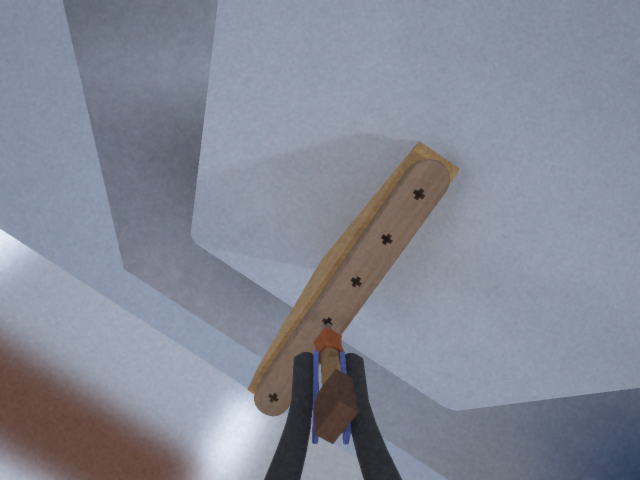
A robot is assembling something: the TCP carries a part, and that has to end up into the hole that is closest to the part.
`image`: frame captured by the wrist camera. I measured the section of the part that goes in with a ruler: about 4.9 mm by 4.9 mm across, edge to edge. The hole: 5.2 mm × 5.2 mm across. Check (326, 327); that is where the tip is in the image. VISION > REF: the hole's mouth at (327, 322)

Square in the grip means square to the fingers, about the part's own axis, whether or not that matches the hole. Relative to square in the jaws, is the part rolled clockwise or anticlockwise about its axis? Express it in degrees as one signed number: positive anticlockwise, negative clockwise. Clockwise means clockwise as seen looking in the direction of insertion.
-31
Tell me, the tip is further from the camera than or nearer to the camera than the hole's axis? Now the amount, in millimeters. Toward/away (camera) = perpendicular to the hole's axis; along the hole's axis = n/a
0 mm
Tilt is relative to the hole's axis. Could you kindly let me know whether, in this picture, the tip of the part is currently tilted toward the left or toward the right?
The tip is tilted toward the left.
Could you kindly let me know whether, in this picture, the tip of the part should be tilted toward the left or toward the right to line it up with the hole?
The tip should be tilted toward the right.
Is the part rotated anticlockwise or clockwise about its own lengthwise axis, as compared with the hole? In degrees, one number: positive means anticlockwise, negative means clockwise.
0
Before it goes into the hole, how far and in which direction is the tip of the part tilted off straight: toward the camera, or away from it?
5° toward the camera
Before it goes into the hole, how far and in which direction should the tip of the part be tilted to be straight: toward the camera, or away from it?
5° away from the camera
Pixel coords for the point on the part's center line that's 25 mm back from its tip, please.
(330, 360)
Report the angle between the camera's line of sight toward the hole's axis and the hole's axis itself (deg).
23
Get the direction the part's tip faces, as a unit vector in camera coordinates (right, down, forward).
[-0.03, -0.26, 0.97]
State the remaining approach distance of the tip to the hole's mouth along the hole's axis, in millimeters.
6 mm
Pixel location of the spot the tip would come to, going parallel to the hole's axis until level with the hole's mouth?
(327, 322)
